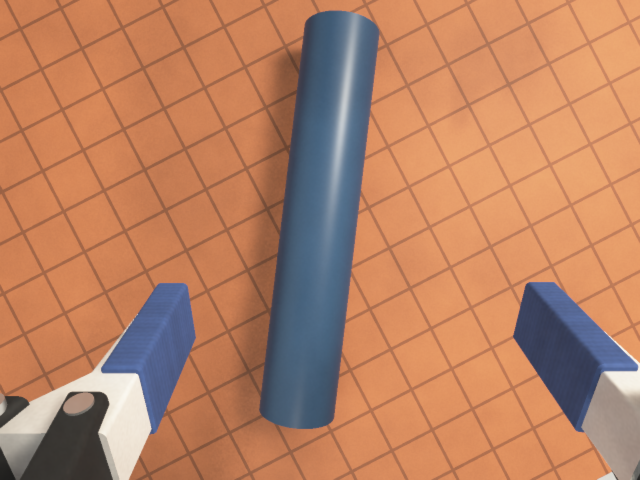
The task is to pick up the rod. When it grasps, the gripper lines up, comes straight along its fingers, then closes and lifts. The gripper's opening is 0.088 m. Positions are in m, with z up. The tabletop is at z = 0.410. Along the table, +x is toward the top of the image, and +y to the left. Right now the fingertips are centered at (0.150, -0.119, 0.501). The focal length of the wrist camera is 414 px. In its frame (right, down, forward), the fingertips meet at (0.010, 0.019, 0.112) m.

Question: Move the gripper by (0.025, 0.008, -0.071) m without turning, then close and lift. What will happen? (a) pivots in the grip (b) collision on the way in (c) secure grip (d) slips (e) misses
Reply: c
